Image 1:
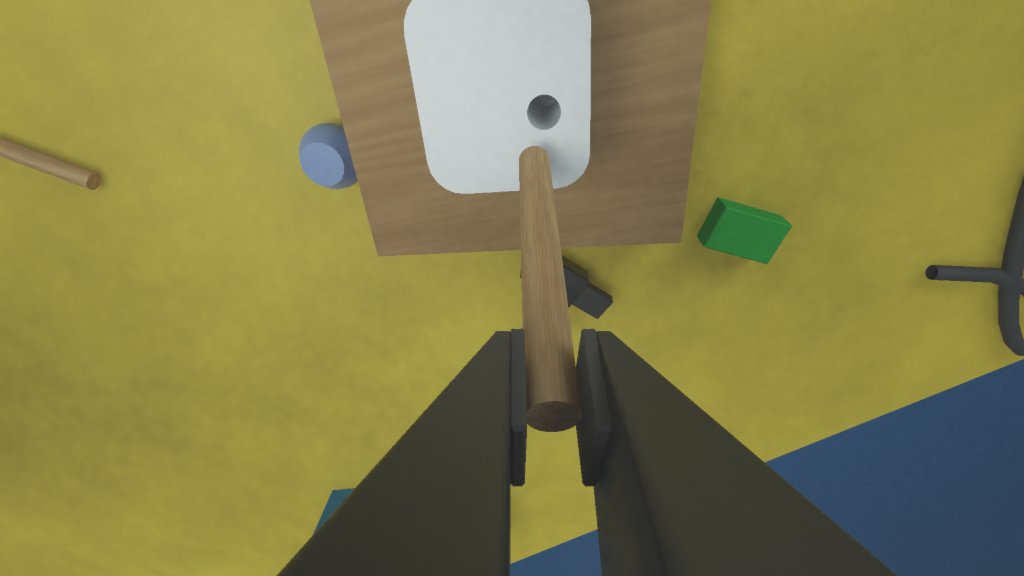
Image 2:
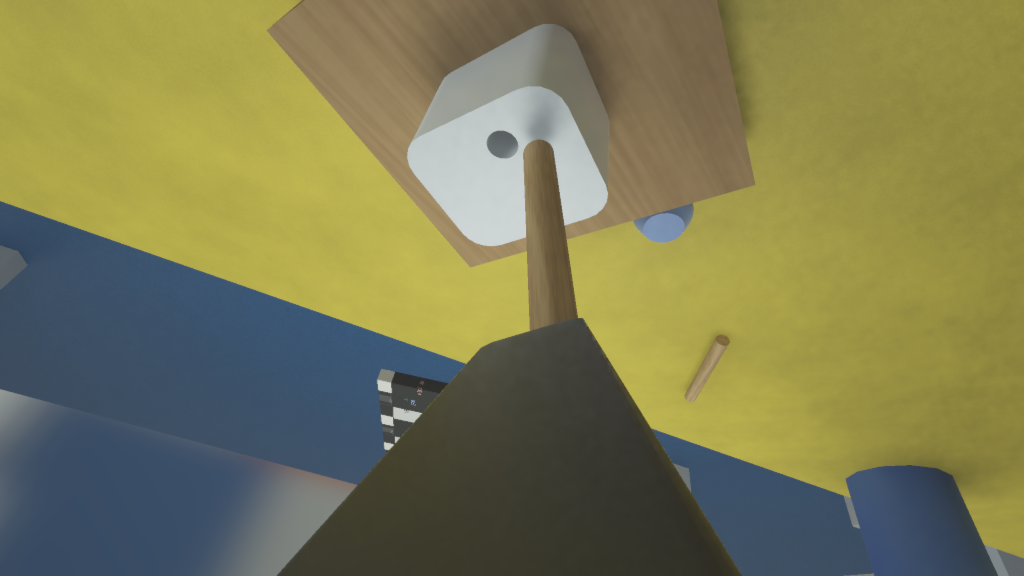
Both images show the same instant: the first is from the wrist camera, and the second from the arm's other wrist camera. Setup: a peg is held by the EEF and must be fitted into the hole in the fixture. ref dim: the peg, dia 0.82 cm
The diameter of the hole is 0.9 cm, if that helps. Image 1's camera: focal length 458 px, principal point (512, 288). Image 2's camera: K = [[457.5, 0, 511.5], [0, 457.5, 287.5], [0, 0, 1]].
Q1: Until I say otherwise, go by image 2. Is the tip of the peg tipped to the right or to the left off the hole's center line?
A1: Left

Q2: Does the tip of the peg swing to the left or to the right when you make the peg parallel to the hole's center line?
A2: Right

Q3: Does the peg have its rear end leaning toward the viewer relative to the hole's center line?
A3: Yes

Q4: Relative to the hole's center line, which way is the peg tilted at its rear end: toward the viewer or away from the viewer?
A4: Toward

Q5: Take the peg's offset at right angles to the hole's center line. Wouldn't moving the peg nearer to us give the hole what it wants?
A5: No

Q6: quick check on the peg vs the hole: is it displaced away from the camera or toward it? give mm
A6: toward the camera, 4.5 mm
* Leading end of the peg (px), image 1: (534, 160)
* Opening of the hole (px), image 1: (543, 112)
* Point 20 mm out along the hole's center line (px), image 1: (543, 130)
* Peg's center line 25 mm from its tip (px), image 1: (537, 212)
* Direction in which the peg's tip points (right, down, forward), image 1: [0.00, -0.68, 0.73]
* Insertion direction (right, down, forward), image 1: [0.06, -0.53, 0.85]
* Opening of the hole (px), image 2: (502, 144)
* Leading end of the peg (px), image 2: (538, 154)
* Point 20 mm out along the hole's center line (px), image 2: (489, 189)
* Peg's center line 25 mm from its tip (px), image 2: (543, 206)
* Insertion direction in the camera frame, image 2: [0.15, -0.76, 0.63]
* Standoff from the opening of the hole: 6.7 mm
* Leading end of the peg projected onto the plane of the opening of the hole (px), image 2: (541, 140)
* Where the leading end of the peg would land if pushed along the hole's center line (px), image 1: (534, 153)
